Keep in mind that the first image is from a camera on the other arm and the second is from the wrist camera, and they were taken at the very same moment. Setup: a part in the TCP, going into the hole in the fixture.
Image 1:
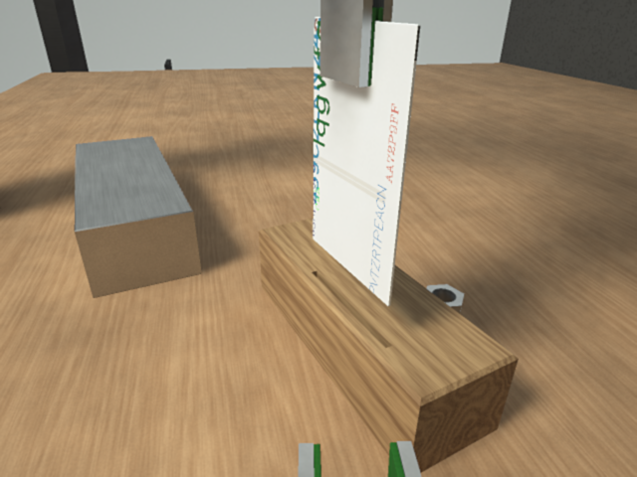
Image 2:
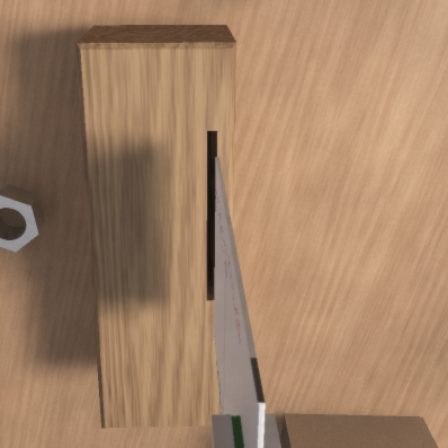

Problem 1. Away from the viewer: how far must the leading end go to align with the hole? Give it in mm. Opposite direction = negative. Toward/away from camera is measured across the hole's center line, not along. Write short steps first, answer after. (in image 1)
Image 1: leading end at (347, 268), hole at (347, 304)
Image 2: leading end at (216, 249), hole at (211, 219)
Let g be the gap along the axis, d the offset away from image 1's camera, and s the offset to the right in image 1
s ≈ -0.7 mm
In image 1 it looks 13.7 mm out along the axis: 0.8 g + 0.6 d = 13.7
In image 2 it looks 0.4 mm across the axis (right is positive): -0.64 d - 0.77 s = 0.4
Solving: g = 17.0 mm, d = 0.2 mm
=> -0.2

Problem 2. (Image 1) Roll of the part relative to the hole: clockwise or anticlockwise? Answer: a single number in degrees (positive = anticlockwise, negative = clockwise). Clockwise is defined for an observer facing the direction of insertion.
0
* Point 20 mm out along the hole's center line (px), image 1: (349, 262)
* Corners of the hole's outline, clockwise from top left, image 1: (311, 272), (317, 270), (392, 345), (385, 348)
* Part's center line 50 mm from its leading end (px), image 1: (353, 140)
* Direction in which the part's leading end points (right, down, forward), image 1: [-0.01, 0.88, 0.47]
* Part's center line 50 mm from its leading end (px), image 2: (231, 378)
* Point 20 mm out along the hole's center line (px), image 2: (215, 253)
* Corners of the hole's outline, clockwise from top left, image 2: (207, 130), (217, 130), (215, 300), (206, 300)
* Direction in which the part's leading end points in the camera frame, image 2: [-0.02, -0.32, 0.95]
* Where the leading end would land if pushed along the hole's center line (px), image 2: (213, 221)
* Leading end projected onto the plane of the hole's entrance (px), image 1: (345, 304)
